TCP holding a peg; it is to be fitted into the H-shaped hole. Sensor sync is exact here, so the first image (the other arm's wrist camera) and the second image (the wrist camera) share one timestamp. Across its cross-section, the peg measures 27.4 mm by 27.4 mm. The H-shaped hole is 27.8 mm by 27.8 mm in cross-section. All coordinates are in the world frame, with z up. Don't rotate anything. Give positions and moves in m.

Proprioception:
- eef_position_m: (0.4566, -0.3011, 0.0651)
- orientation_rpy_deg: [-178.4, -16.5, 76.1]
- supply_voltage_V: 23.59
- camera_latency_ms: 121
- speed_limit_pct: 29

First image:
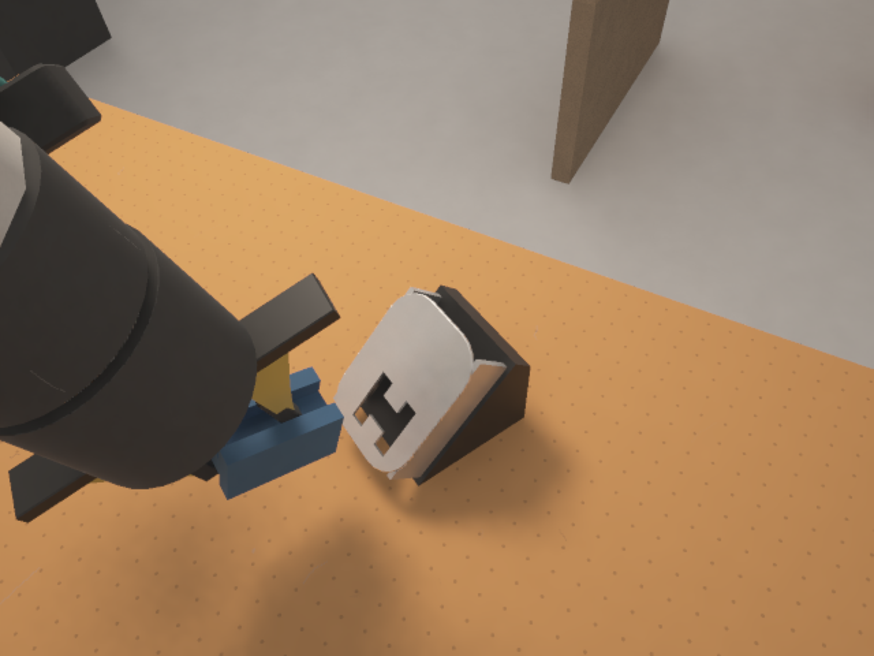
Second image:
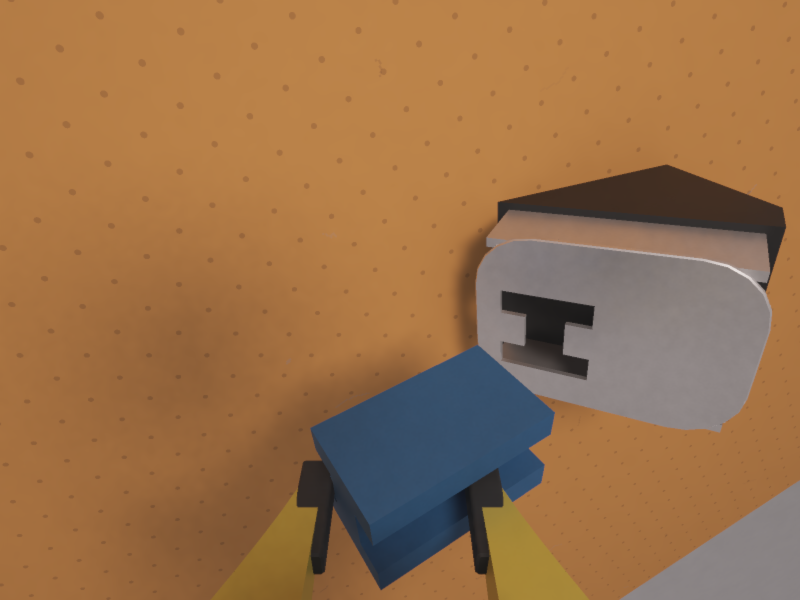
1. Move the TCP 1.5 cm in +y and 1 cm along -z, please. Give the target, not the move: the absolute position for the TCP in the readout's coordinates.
(0.4566, -0.2861, 0.0551)
